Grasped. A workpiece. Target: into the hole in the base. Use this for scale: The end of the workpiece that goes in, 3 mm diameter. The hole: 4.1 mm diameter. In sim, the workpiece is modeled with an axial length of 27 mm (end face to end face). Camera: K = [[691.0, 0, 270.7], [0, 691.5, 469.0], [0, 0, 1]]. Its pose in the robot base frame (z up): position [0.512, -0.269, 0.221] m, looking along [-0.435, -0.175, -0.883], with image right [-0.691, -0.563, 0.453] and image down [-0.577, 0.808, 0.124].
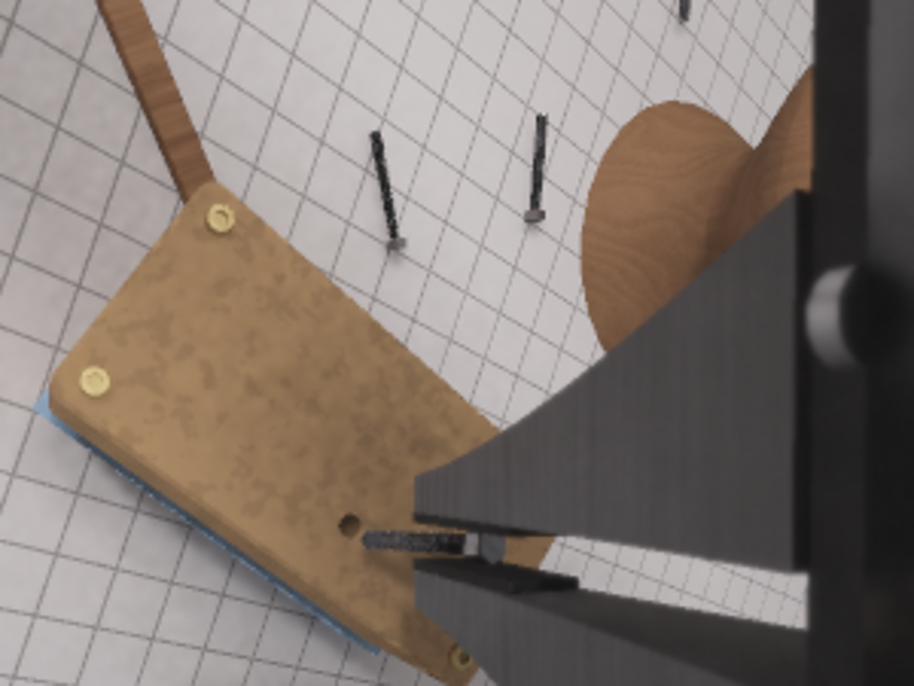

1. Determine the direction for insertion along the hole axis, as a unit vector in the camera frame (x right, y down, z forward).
[-0.31, -0.01, 0.95]
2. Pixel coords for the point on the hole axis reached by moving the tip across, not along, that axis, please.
[369, 529]
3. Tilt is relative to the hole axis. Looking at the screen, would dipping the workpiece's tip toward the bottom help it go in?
No
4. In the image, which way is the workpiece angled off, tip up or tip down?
Tip down
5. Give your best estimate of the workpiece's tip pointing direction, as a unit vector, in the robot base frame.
[-0.11, 0.15, -0.98]
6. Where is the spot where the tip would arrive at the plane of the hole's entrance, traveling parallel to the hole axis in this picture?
[349, 534]
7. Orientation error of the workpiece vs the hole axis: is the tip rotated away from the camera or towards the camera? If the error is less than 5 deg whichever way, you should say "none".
Towards
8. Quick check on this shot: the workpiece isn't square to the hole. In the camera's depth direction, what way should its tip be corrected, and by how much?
Away from the camera, 8°
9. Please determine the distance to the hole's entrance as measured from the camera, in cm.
11.8 cm
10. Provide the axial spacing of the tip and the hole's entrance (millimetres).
7.3 mm
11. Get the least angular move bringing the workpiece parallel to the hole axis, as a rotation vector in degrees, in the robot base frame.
[-8, 5, 2]
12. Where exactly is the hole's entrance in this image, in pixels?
[349, 525]
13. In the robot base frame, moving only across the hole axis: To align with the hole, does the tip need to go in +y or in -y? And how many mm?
-y, 1.3 mm
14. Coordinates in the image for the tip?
[368, 539]
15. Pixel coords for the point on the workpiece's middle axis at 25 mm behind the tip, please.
[483, 545]
